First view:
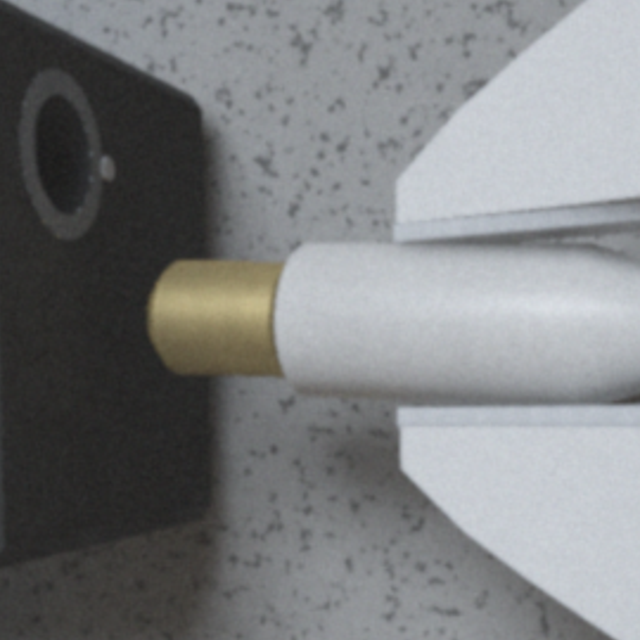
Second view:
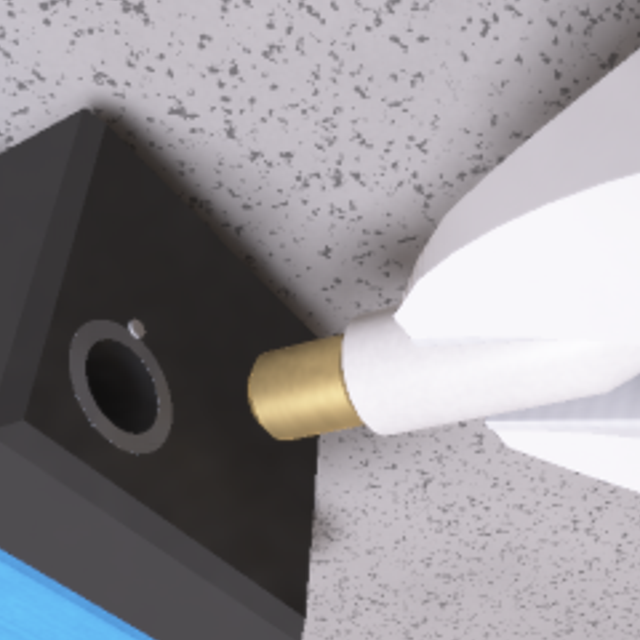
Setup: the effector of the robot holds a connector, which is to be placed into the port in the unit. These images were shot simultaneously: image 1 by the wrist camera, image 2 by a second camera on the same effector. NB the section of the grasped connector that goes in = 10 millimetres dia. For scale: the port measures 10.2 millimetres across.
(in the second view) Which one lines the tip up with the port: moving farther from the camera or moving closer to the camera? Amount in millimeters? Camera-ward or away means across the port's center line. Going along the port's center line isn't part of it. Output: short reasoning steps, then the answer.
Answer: The second view: tip at (267, 398), port at (122, 386)
The first view: tip at (169, 317), port at (63, 154)
Let g be the gap along the axis, d the offset away from the second view's camera, and s the offset downward in the second view
s ≈ 7.0 mm
In the second view it looks 13.3 mm out along the axis: 0.8 g + 0.59 d - 0.02 s = 13.3
In the first view it looks 14.6 mm across the axis (down is positive): 0.78 d + 0.63 s = 14.6
Solving: g = 7.2 mm, d = 13.1 mm
=> closer, 13.1 mm

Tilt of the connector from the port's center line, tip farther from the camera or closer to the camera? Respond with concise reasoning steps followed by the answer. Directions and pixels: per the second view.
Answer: If it were straight, the connector would be seen about 60° from end-on
It's seen about 56° from end-on
Its rear end leans 60 - 56 = 4° closer to the camera, so its tip points farther from the camera
=> farther

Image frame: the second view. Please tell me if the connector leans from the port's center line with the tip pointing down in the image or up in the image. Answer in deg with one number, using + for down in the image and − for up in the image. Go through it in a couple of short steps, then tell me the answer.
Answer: Tip at (267, 398)
30 mm back along its center line: (513, 344)
If it were straight, that would be at (507, 301)
The difference has a component of 40.3 px down in the image
At about 9.91 px/mm, that's 40.3 / 9.91 = 4.1 mm
Its rear end leans asin(4.1 / 30) = 8° that way, so its tip points up in the image
=> -8

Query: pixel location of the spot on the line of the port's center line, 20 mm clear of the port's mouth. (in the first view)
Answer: (285, 143)

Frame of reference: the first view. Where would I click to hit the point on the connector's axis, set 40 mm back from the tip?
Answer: (606, 326)

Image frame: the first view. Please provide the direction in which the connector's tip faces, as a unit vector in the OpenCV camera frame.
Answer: [-0.94, -0.04, 0.33]

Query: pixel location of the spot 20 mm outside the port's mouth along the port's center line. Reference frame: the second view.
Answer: (284, 317)

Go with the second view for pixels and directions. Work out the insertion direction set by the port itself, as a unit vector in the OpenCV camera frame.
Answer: [-0.89, 0.32, 0.34]

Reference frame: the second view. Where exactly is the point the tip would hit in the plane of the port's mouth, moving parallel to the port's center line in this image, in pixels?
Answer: (217, 418)

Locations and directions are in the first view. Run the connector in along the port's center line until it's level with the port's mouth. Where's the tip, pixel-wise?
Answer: (96, 319)

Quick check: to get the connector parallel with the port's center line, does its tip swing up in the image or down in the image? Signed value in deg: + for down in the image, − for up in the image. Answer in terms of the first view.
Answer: 2

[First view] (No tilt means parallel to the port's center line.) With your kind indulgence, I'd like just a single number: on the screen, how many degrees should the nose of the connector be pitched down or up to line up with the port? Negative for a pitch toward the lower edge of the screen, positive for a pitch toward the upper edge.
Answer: -2°
